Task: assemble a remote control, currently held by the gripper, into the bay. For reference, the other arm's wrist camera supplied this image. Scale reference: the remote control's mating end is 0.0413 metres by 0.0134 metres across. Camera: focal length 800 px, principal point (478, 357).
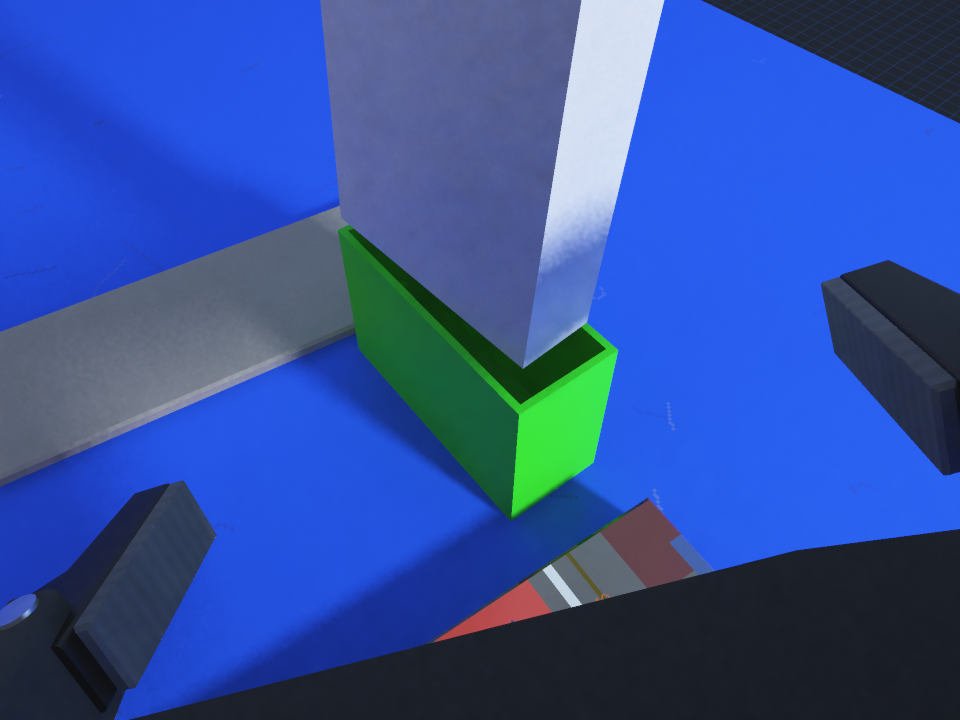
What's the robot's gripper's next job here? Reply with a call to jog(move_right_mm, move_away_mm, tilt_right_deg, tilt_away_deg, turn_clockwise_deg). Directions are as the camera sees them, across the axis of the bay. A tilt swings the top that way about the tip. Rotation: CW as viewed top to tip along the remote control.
jog(1.7, -2.4, -3, -1, 5)
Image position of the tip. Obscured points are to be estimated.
(457, 271)
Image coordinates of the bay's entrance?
(469, 286)
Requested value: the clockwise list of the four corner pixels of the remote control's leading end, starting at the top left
(348, 221), (404, 192), (578, 325), (522, 366)
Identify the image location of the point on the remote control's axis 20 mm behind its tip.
(463, 164)
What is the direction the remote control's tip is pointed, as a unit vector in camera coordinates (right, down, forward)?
[-0.06, 0.64, 0.77]
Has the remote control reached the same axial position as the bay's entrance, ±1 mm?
yes
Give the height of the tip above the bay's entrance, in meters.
0.001 m
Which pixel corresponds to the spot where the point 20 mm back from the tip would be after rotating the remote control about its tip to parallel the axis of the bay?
(455, 165)
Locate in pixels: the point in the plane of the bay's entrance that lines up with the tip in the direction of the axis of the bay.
(458, 275)
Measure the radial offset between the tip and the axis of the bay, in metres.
0.003 m
